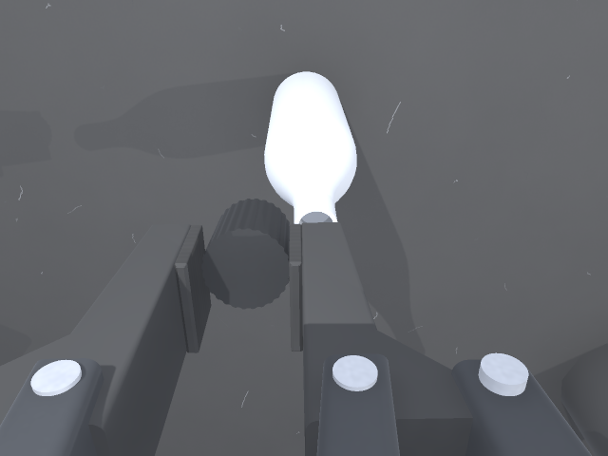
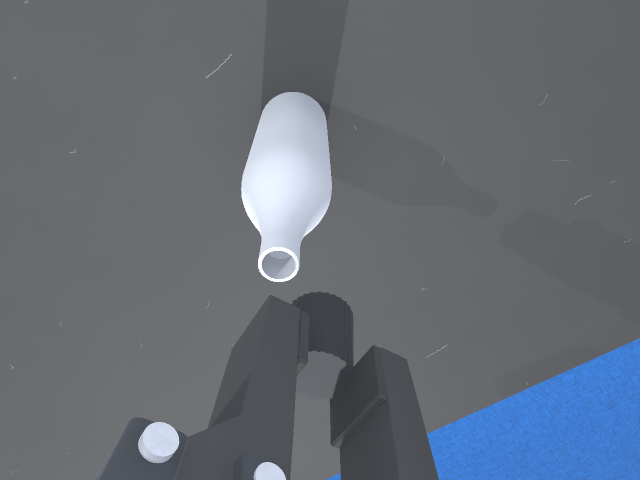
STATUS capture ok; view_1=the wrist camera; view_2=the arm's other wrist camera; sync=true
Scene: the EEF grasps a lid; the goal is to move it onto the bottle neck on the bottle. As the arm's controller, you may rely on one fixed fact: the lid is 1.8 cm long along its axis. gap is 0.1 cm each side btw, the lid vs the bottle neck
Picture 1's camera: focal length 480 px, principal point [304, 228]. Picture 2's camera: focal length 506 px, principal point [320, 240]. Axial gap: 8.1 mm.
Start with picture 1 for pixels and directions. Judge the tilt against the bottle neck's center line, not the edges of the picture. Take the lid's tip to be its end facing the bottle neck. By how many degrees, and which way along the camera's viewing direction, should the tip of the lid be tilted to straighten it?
8° toward the camera
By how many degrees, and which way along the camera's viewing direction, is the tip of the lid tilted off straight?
8° away from the camera
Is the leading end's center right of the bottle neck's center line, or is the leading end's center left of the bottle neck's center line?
left
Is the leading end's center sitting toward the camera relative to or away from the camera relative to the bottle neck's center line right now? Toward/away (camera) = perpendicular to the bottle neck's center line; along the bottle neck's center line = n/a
toward
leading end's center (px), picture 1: [254, 234]
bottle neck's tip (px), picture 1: [316, 227]
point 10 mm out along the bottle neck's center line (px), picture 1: [317, 249]
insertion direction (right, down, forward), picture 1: [-0.02, -0.47, 0.88]
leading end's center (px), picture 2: [320, 316]
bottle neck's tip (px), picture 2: [278, 265]
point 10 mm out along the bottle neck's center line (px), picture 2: [276, 288]
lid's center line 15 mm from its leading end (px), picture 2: [316, 366]
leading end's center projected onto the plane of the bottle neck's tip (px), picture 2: [319, 296]
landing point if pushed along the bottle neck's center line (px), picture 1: [256, 217]
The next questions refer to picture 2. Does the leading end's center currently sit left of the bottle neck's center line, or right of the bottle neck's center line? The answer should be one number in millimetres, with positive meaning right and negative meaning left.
10
